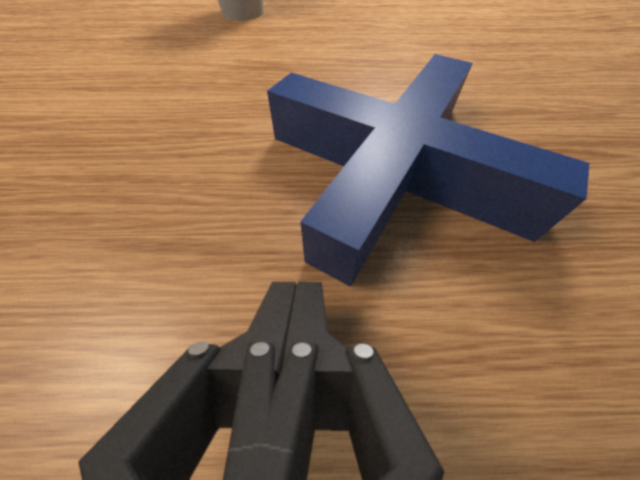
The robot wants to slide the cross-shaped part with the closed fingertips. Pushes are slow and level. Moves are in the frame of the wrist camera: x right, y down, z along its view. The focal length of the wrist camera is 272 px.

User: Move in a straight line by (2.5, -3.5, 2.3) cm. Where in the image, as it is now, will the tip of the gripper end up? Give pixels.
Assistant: (352, 220)

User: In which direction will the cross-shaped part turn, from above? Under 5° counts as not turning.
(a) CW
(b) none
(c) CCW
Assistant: b

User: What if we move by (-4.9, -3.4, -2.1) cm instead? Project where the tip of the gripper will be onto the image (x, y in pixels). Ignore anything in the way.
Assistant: (138, 212)

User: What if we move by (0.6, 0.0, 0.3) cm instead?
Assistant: (312, 302)
